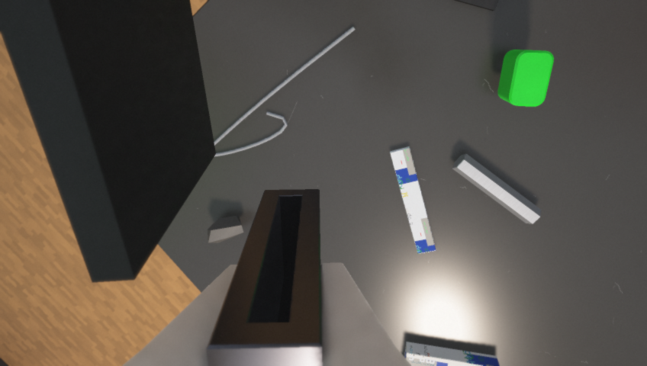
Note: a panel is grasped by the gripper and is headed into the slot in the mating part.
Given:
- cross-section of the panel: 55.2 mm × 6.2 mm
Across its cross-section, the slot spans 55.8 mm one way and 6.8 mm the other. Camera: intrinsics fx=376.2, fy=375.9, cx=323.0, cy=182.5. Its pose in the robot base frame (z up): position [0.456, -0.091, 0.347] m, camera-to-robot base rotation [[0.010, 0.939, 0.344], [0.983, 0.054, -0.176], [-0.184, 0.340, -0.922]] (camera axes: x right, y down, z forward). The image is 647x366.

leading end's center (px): (173, 198)
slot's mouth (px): (282, 239)
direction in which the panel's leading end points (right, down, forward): [0.04, 0.91, 0.41]
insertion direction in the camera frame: [0.01, 0.94, 0.34]
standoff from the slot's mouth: 12.3 mm
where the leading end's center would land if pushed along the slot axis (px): (181, 249)
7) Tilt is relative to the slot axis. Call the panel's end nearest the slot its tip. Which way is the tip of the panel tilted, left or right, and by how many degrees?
Right, 3 degrees
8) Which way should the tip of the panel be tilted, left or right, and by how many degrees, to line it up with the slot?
Left, 3 degrees
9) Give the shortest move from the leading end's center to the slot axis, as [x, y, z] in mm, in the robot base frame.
[0.0, 21.2, -8.1]
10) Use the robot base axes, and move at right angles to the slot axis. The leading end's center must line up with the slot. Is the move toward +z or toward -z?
-z
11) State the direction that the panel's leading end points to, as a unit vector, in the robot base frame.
[1.00, 0.02, -0.07]
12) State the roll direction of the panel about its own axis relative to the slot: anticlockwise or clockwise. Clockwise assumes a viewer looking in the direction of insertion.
anticlockwise
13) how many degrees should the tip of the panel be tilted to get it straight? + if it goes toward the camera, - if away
+3°
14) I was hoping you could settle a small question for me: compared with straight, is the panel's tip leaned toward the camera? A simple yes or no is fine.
No
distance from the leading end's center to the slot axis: 22.7 mm
